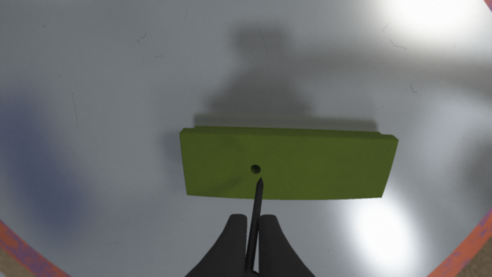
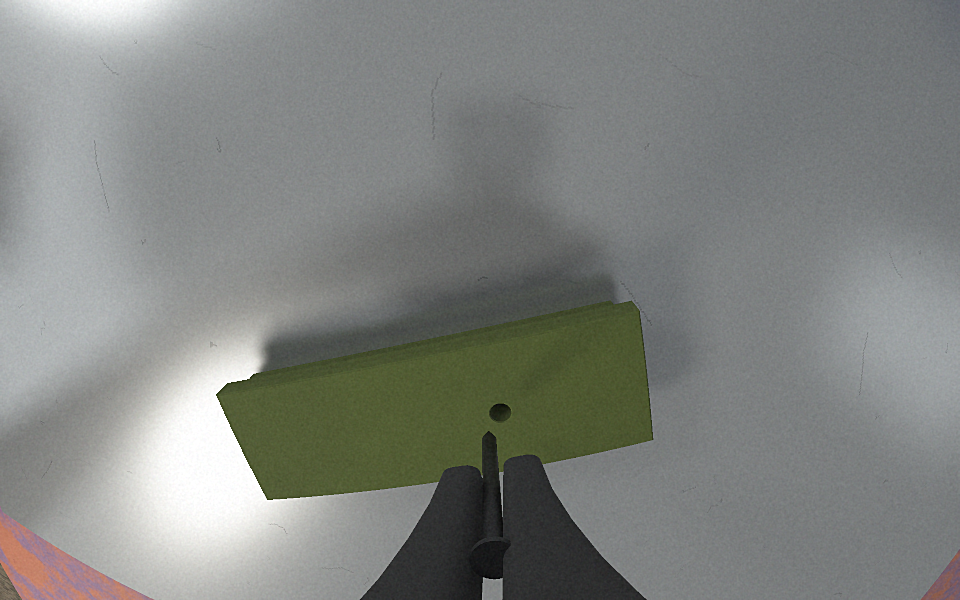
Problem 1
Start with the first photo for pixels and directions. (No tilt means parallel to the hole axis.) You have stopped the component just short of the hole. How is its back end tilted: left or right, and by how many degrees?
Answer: Left, 4°

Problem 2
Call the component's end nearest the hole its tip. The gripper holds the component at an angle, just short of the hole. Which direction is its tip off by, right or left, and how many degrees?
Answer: Right, 4 degrees

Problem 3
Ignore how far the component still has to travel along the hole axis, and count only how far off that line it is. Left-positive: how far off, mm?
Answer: -2.8 mm

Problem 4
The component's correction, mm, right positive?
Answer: -2.8 mm

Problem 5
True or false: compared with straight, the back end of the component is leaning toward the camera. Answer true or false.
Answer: false
